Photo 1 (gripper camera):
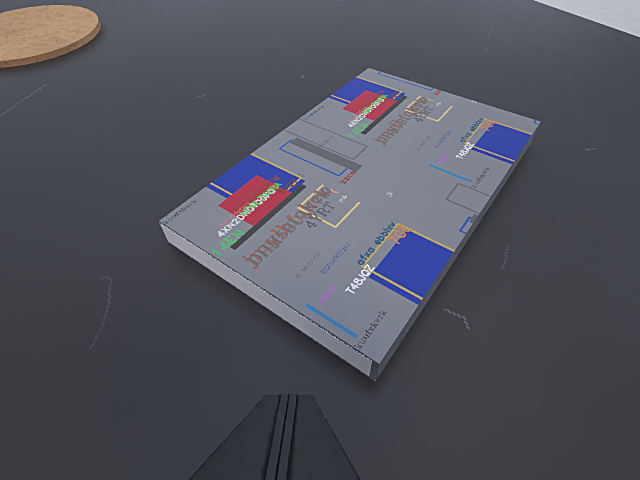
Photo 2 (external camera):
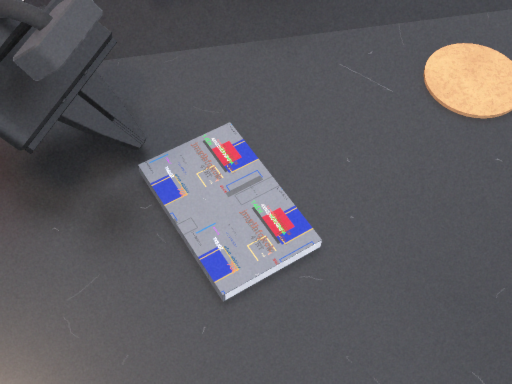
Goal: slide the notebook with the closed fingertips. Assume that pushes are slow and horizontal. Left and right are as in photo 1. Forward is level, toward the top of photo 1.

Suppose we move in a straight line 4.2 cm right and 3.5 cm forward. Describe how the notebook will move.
It slides, and turns counterclockwise by about 15° (seen from above).
